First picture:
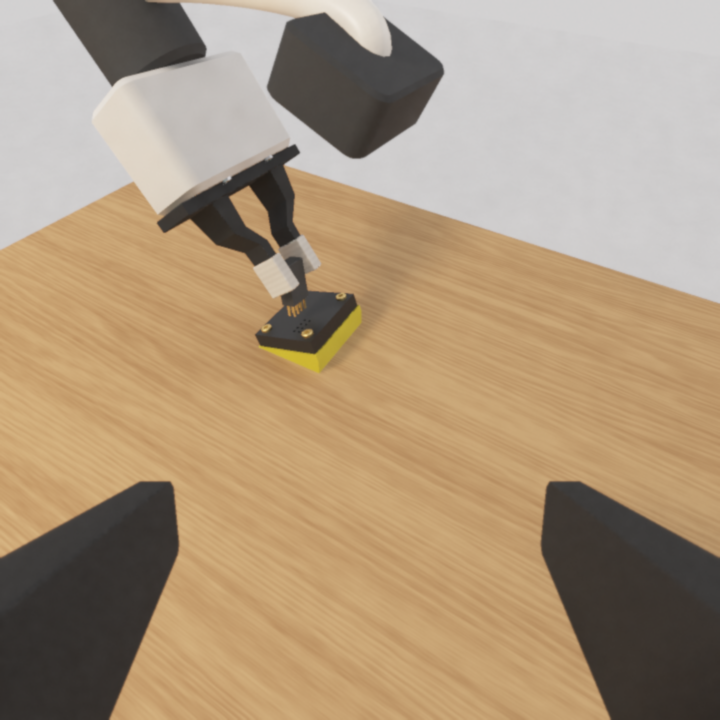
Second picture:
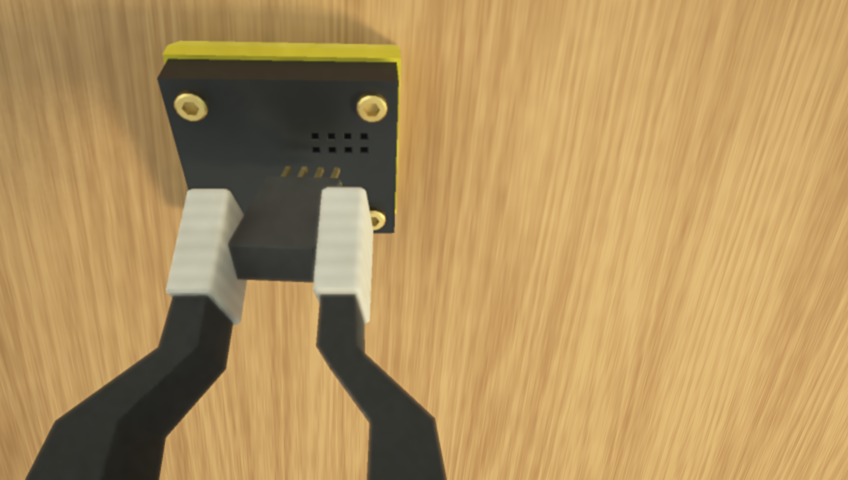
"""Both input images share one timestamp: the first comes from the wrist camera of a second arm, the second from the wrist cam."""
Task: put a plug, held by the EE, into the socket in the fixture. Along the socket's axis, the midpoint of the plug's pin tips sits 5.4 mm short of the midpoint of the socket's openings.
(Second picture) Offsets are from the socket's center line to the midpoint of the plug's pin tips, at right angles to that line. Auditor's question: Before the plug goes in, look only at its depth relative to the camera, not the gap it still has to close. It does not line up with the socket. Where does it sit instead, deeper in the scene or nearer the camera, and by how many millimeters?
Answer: Deeper in the scene, 5 mm

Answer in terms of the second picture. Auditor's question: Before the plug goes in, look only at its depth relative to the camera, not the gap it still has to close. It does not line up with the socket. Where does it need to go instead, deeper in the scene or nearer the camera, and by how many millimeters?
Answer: Nearer the camera, 5 mm

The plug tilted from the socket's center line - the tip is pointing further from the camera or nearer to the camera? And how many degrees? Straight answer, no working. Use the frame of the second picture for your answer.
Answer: Further, 4.2°

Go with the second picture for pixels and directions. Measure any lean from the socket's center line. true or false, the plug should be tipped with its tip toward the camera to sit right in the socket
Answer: true

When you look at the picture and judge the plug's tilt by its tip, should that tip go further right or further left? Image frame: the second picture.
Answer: The tip should go further left.
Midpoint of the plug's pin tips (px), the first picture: (297, 311)
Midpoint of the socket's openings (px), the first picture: (301, 325)
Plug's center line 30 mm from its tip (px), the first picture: (288, 262)
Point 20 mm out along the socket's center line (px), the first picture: (289, 296)
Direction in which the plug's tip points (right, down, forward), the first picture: [0.10, 0.84, 0.53]
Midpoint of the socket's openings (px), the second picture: (339, 143)
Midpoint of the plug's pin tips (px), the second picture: (314, 175)
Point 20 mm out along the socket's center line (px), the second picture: (337, 201)
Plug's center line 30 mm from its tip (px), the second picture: (274, 263)
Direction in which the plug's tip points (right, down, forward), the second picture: [0.08, -0.60, 0.80]
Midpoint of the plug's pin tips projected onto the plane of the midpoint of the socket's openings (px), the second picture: (315, 161)
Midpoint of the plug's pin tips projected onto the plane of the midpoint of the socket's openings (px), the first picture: (300, 319)
